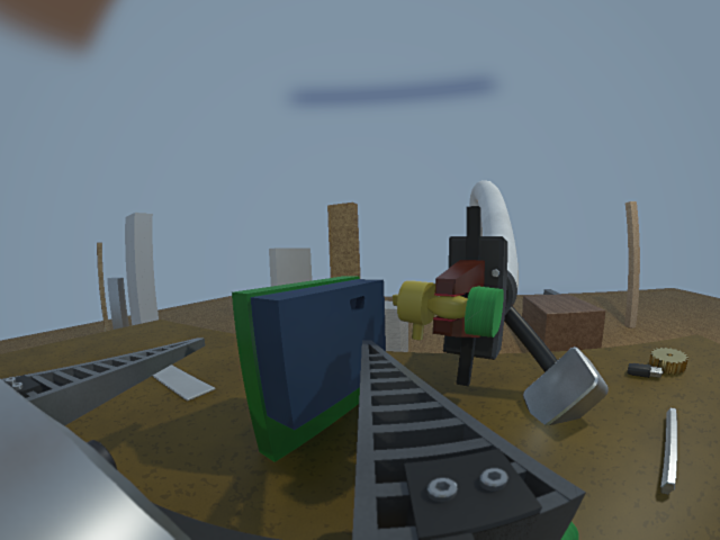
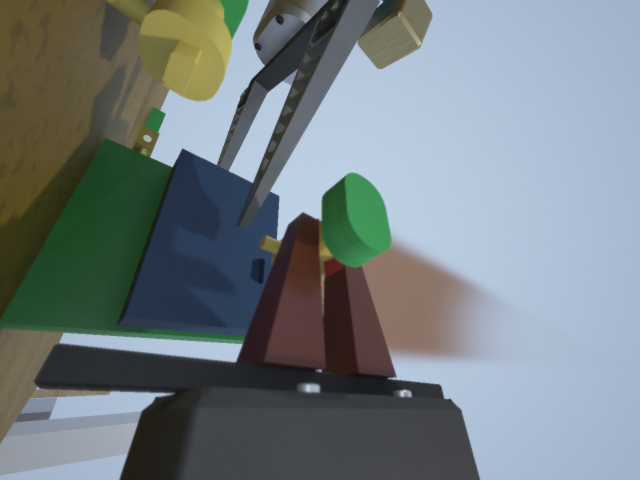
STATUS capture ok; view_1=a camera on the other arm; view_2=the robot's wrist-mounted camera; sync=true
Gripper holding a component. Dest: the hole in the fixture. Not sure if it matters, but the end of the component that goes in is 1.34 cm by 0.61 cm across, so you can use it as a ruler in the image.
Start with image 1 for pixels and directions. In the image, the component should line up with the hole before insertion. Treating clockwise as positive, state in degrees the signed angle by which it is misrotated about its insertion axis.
+5°

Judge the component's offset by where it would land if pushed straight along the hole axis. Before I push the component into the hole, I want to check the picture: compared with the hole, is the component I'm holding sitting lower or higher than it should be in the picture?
higher

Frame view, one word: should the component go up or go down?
down

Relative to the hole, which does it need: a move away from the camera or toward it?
toward

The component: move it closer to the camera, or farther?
Closer

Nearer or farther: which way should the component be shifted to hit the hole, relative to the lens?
Nearer

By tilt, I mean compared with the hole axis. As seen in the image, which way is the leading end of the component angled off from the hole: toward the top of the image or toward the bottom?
top

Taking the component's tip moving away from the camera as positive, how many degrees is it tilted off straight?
2°

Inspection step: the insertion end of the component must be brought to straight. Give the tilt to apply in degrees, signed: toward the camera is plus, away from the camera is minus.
2°

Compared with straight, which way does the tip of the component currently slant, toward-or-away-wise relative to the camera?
Away from the camera
